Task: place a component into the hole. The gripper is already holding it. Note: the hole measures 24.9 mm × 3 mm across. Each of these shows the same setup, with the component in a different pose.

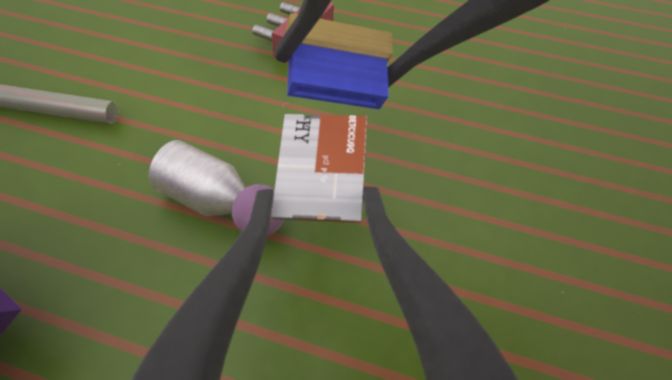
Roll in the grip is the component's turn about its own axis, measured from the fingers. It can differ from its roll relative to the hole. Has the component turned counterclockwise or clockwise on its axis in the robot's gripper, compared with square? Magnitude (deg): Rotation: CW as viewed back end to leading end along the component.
counterclockwise, 6°

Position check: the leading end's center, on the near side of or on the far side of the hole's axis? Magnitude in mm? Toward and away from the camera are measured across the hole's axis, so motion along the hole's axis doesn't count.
near side, 1.0 mm

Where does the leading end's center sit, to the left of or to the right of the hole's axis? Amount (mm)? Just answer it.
left, 3.6 mm

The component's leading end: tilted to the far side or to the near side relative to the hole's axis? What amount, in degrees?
far side, 1°
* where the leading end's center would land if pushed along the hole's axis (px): [326, 94]

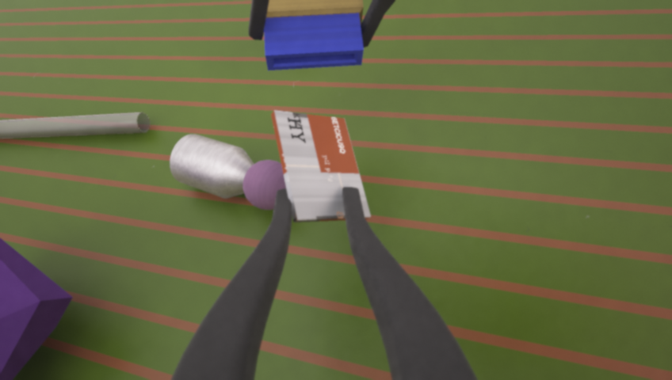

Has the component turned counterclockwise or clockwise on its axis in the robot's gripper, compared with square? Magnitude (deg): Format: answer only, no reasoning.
clockwise, 32°

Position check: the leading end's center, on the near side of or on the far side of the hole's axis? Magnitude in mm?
near side, 1.4 mm

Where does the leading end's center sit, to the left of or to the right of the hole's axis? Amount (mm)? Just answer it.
left, 3.0 mm

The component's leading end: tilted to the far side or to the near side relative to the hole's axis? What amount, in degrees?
near side, 1°
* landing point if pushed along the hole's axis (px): [304, 58]

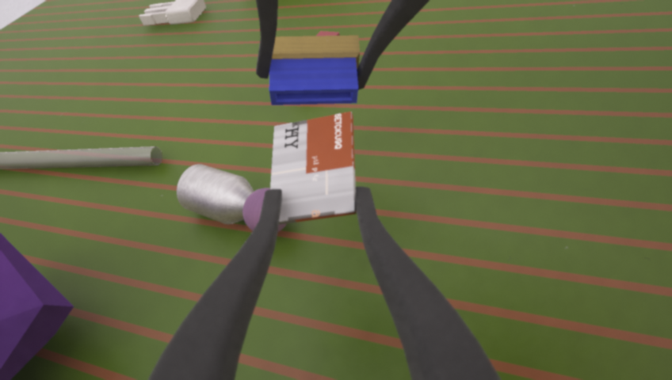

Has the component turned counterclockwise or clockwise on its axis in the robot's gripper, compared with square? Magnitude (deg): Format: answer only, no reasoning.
counterclockwise, 18°

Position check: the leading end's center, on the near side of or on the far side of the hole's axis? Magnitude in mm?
near side, 12.3 mm

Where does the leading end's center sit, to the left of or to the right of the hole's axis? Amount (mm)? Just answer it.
left, 0.5 mm

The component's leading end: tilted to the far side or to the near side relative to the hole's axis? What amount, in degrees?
0°
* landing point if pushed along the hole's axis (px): [311, 72]

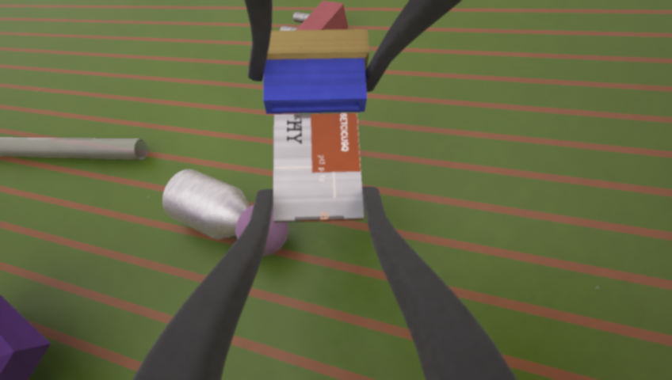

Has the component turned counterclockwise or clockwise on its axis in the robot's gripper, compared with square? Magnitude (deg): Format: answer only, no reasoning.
0°

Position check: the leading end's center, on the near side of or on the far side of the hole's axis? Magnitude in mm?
far side, 0.3 mm

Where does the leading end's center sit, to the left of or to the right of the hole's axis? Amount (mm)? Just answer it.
0.0 mm

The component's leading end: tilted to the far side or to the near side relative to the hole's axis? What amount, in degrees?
0°
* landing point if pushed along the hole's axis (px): [315, 106]

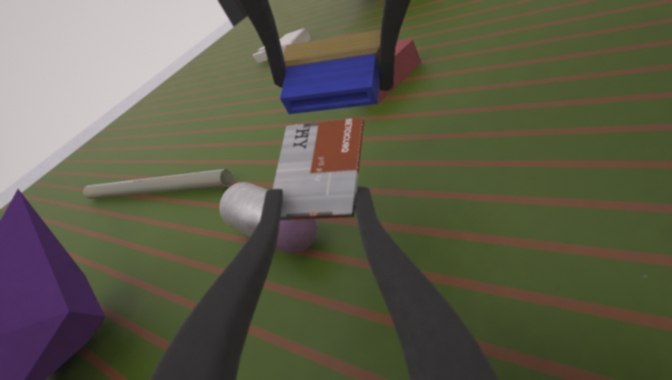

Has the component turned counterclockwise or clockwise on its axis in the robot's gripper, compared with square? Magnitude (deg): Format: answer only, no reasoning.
counterclockwise, 18°

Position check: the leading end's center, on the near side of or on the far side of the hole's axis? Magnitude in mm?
0.0 mm

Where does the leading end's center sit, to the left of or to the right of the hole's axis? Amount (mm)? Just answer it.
0.0 mm

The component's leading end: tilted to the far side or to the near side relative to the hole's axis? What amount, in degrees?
0°
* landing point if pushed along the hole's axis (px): [328, 101]

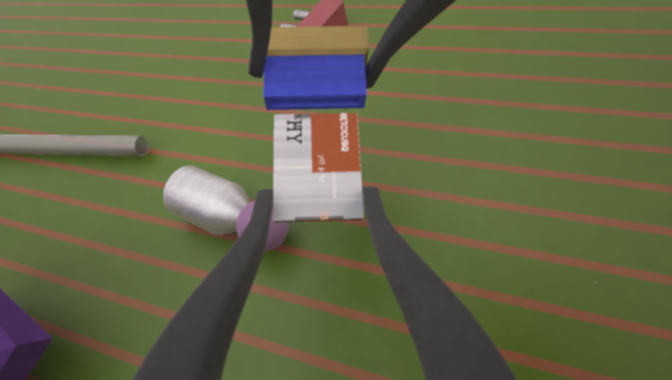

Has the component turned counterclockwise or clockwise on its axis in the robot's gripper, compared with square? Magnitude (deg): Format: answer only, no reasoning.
0°

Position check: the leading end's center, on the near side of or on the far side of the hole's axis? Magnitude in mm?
0.0 mm

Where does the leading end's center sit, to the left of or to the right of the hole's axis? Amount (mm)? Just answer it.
0.0 mm

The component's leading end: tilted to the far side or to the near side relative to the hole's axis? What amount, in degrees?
0°
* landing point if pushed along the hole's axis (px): [315, 102]

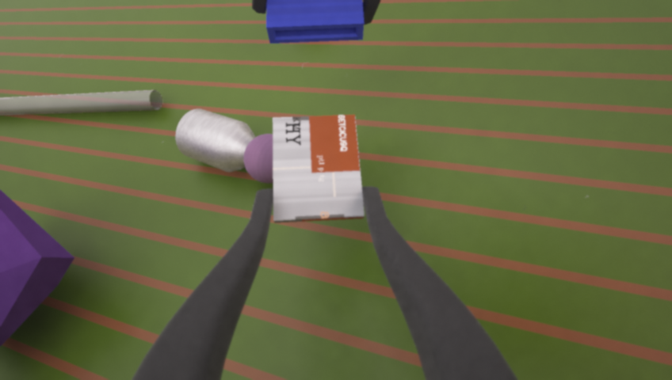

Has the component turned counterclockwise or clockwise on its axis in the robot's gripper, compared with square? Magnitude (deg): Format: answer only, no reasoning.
0°

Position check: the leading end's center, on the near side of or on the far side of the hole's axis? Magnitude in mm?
far side, 2.6 mm

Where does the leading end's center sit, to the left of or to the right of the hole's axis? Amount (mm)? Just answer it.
left, 1.2 mm

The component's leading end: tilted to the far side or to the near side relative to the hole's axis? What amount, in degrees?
far side, 3°
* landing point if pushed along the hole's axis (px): [312, 39]

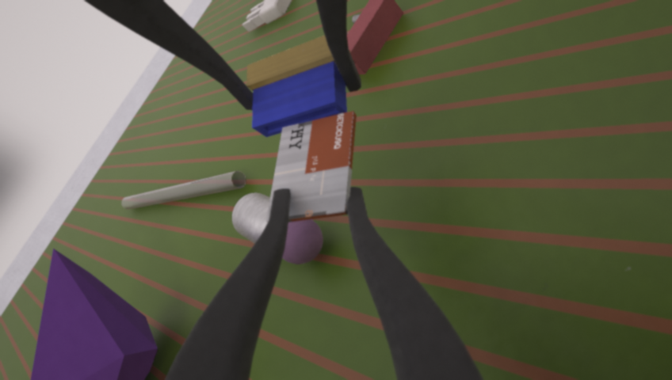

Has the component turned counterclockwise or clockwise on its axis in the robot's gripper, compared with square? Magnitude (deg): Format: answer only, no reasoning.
counterclockwise, 28°

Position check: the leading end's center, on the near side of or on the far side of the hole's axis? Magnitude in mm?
near side, 4.1 mm

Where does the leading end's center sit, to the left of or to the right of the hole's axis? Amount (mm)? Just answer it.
right, 6.0 mm

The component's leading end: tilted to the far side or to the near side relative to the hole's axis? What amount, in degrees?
far side, 7°
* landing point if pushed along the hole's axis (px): [318, 113]
